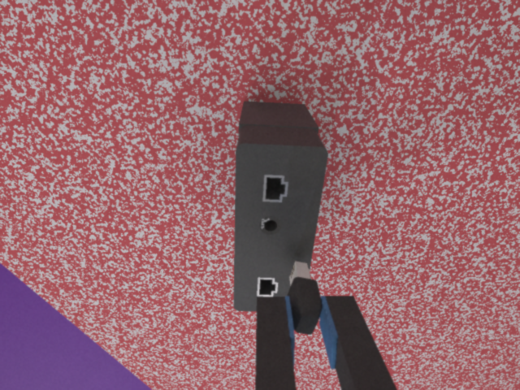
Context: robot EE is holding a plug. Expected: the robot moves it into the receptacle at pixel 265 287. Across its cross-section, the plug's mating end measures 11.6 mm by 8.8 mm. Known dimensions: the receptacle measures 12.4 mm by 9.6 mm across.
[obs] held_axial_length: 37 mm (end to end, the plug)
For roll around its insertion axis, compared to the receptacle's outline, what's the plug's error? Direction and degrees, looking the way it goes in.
Clockwise 11°
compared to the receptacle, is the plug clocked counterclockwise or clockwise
clockwise
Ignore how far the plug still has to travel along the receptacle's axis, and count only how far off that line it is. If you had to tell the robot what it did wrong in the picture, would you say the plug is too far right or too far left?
I'd say it's too far right.
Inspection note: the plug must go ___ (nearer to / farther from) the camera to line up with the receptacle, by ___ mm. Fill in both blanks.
Farther from, 16.5 mm
